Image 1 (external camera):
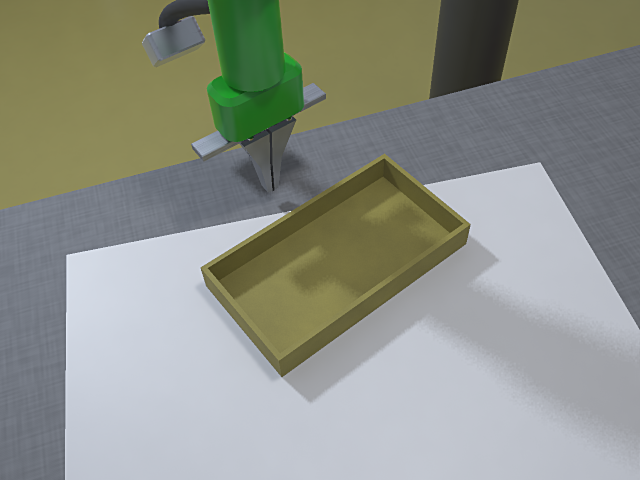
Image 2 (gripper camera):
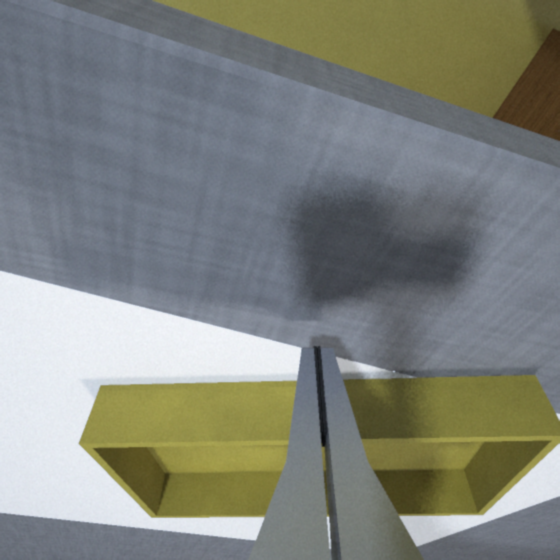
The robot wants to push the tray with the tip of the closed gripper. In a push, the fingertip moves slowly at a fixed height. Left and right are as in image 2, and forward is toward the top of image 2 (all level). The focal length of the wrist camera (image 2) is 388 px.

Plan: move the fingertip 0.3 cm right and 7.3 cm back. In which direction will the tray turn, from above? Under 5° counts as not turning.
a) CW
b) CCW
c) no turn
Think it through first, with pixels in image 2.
The push goes from [316, 354] to [312, 447].
In image 2, it goes mostly down.
The center of mass is at [313, 446]. Projected to the push's height, it's at [314, 462].
The push's line passes through the center of mass.
Pushing down, through the center of mass, slides it with almost no turn.
Answer: c
